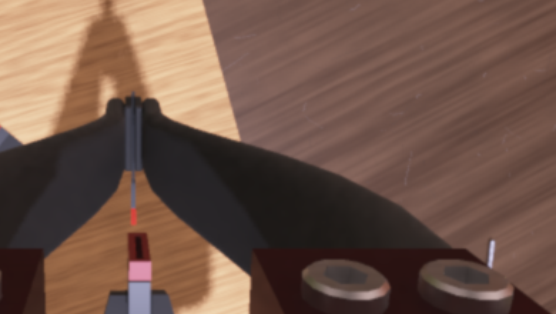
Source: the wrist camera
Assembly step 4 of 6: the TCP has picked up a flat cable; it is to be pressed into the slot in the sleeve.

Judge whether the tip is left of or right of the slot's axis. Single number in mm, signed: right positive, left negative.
-1.4
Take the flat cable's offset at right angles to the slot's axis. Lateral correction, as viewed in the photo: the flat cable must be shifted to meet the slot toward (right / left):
Right
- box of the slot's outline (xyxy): [134, 235, 143, 258]
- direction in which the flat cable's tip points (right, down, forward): [0.00, 1.00, 0.02]
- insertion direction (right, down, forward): [0.00, 0.96, 0.27]
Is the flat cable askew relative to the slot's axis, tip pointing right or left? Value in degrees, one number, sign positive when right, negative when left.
1
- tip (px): [133, 220]
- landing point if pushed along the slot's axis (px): [133, 250]
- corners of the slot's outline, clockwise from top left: [134, 235], [140, 235], [143, 258], [136, 258]
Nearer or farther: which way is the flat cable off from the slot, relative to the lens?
Nearer
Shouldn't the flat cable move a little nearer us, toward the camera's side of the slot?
No
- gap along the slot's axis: 8.1 mm
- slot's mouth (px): [138, 246]
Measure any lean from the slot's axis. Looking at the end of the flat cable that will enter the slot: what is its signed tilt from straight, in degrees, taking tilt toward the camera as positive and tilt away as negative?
14°
